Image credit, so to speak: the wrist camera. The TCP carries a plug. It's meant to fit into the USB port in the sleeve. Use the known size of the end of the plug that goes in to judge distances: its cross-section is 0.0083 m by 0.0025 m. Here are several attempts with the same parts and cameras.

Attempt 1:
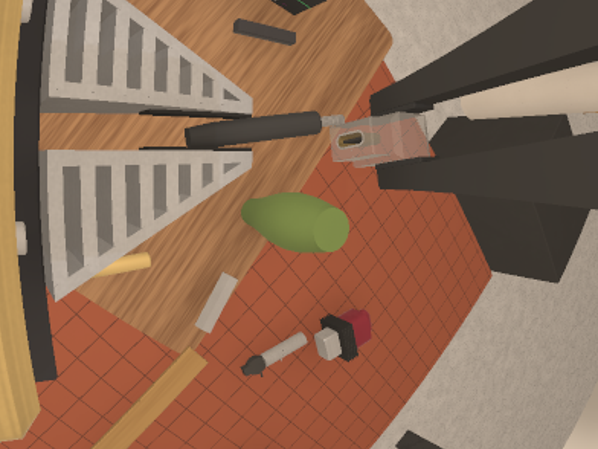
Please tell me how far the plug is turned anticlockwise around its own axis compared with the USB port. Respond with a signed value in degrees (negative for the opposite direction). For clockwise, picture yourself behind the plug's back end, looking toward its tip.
-7.8

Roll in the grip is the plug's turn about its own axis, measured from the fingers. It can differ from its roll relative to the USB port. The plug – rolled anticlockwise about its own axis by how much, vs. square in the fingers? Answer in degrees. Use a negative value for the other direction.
-1.2

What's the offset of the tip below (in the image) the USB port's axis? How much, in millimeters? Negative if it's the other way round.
-4.9

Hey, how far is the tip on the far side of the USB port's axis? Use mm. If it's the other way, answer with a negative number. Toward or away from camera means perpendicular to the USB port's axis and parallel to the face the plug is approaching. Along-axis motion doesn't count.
1.5

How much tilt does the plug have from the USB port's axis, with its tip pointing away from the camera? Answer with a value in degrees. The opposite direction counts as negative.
-17.3

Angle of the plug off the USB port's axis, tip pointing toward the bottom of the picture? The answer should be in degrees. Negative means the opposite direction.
-8.7
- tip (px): (337, 119)

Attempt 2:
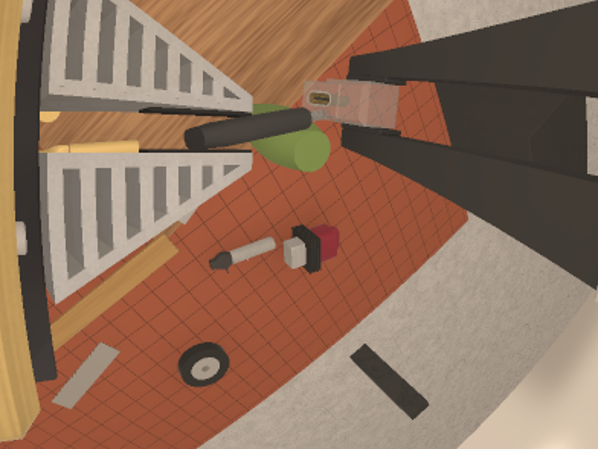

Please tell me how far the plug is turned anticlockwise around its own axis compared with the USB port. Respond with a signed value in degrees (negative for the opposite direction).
9.5

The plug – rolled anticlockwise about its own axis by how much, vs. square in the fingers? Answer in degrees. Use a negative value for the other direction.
0.4

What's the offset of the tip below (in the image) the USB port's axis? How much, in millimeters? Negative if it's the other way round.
4.5

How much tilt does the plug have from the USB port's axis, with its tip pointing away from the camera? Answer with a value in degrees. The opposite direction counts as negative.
5.7

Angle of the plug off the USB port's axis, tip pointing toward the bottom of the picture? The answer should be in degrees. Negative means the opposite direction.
-10.3
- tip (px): (316, 115)

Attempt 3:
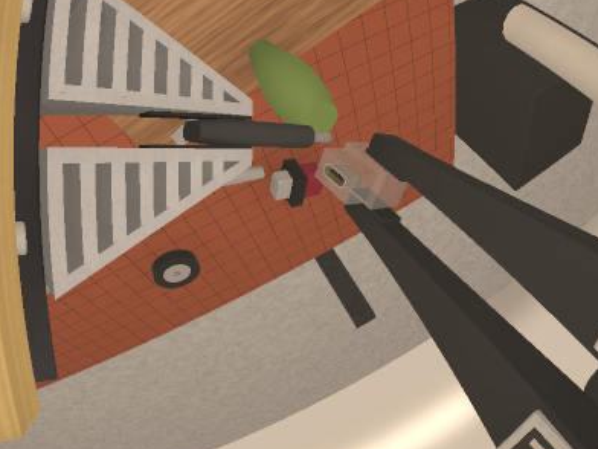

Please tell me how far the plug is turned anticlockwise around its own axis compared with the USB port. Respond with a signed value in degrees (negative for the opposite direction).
29.0

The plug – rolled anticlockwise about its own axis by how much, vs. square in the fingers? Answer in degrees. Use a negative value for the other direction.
0.0

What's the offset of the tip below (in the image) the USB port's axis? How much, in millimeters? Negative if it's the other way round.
-10.2

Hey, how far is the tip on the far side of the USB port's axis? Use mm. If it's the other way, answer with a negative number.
-1.6

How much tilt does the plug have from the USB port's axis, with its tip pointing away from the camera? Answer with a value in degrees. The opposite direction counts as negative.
-0.4

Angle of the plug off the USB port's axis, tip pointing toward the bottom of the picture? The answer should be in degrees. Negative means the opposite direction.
1.0
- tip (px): (321, 138)

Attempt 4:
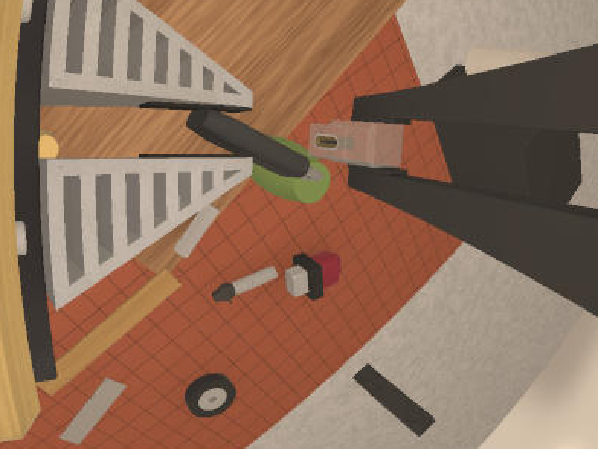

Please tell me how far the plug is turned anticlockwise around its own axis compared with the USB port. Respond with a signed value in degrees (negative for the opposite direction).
5.8

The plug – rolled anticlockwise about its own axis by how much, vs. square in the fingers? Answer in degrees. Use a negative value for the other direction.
-0.7

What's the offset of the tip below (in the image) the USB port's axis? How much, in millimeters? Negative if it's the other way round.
9.2

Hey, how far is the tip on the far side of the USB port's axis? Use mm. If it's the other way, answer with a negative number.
0.6

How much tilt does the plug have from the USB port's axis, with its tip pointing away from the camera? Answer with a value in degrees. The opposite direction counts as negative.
4.0

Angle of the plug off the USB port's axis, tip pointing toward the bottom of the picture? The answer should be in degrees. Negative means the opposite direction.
21.4
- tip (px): (312, 176)

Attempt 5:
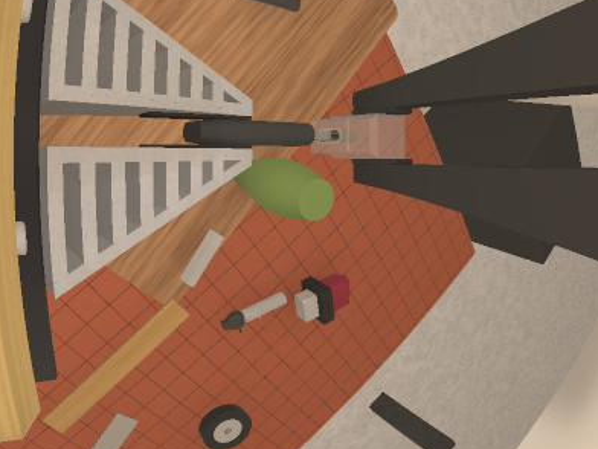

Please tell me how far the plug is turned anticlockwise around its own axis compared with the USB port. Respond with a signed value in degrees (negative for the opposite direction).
0.0

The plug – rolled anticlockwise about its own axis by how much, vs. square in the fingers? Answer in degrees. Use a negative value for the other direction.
0.0

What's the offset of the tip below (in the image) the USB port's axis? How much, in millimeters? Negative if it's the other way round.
0.0

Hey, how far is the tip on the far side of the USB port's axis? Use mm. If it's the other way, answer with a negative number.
0.0

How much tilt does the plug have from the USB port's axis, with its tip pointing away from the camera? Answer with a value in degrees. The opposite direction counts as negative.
0.0

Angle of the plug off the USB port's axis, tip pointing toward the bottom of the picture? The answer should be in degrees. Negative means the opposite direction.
0.0
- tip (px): (321, 135)
